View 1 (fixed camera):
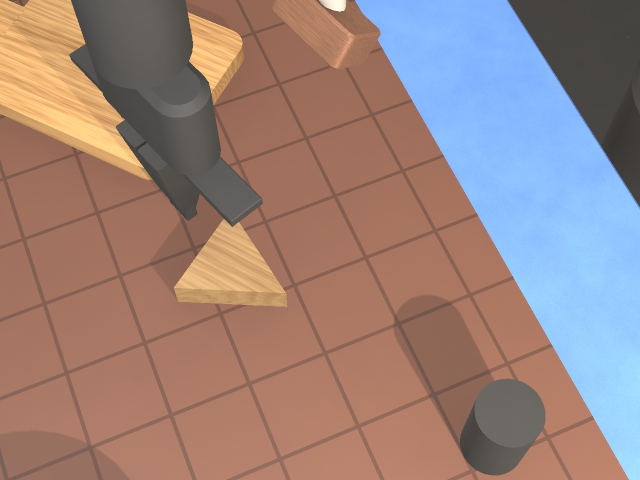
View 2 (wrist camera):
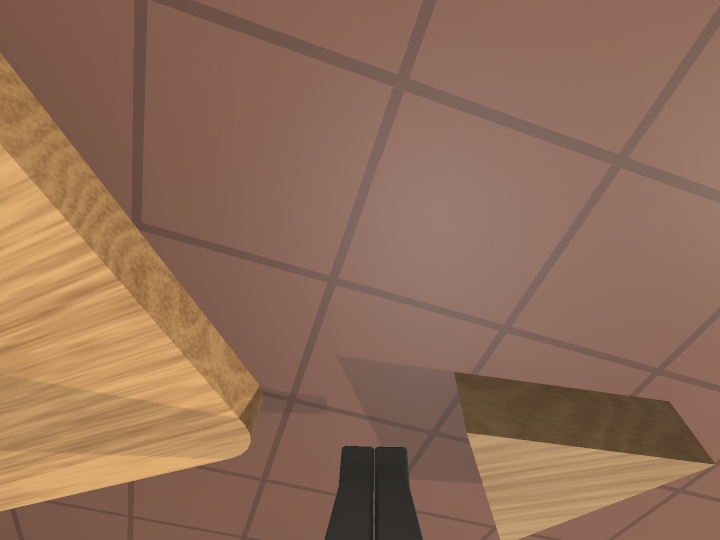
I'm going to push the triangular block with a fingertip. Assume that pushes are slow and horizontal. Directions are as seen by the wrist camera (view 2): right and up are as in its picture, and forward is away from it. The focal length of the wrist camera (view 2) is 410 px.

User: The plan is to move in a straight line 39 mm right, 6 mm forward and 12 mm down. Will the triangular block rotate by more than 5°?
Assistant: Yes.
